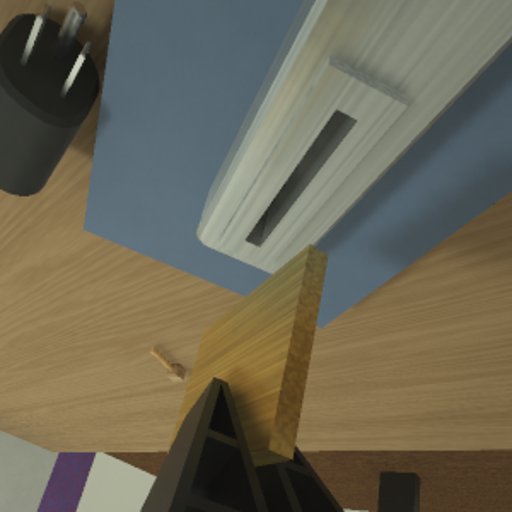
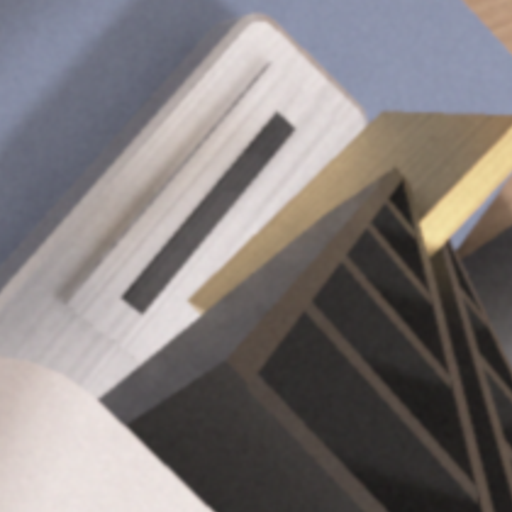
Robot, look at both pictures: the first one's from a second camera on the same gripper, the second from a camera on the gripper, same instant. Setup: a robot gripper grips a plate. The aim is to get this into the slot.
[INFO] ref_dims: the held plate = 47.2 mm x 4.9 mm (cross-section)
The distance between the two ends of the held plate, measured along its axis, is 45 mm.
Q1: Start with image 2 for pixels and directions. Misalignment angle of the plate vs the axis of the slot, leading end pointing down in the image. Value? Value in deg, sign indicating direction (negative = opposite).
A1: -1

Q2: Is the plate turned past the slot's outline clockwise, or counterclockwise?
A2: clockwise

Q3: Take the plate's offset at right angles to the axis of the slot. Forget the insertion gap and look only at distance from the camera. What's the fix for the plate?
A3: Move it toward the camera.

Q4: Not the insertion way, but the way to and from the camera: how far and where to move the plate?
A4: 4 mm closer to the camera

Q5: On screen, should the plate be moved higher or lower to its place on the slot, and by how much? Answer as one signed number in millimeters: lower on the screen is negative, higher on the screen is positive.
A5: -3 mm

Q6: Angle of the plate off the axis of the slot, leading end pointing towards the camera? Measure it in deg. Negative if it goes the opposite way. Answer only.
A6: +1

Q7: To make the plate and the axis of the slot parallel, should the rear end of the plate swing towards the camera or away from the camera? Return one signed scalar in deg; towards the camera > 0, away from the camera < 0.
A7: +1
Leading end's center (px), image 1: (254, 299)
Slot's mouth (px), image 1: (291, 191)
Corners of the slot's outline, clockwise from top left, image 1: (336, 109), (358, 120), (260, 247), (244, 240)
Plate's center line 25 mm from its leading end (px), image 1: (233, 385)
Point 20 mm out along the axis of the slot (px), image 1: (279, 246)
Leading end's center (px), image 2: (296, 212)
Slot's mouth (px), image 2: (211, 210)
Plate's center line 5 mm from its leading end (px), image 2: (307, 214)
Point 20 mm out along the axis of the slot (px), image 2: (243, 218)
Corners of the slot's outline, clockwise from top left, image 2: (276, 110), (296, 128), (142, 315), (119, 297)
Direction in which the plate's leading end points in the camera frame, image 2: [-0.48, -0.06, 0.87]
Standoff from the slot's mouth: 35 mm
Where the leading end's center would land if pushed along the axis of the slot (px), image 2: (232, 198)
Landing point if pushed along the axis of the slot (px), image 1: (276, 200)
